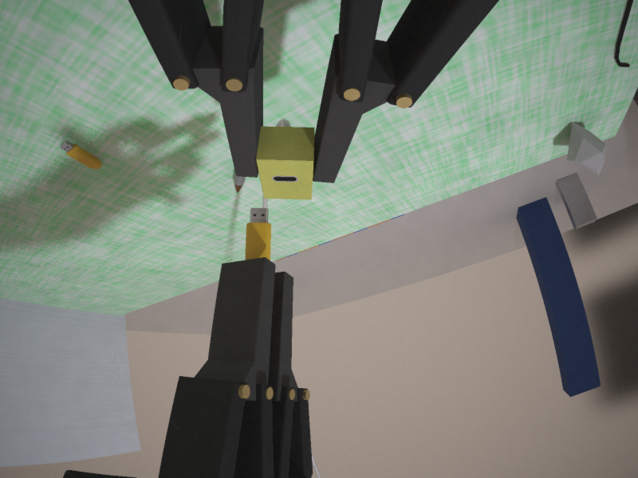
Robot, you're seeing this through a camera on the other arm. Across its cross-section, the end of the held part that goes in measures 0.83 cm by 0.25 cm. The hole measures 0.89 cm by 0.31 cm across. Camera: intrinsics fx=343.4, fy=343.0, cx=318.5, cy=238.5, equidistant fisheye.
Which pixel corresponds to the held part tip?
(259, 208)
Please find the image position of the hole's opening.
(285, 178)
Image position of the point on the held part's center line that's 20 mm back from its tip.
(257, 253)
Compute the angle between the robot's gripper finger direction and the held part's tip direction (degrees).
18°
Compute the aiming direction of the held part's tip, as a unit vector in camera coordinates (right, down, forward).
[0.01, -0.99, 0.15]
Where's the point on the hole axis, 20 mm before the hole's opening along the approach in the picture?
(281, 226)
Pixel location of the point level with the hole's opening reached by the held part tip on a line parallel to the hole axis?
(259, 206)
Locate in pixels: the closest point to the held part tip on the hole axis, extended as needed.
(284, 181)
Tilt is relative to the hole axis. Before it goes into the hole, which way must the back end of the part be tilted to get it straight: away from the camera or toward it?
The back end must be tilted 13° toward the camera.
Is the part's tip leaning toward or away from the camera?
It's leaning toward the camera.
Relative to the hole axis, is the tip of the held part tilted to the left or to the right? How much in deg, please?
left, 3°
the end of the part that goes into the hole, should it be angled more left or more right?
right
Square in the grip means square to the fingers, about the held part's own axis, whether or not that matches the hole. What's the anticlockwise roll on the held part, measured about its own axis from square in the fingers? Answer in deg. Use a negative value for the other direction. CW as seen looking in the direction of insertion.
-24
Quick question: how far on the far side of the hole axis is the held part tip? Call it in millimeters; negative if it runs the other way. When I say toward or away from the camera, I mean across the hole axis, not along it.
+25
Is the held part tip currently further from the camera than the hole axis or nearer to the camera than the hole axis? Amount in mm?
further, 25 mm
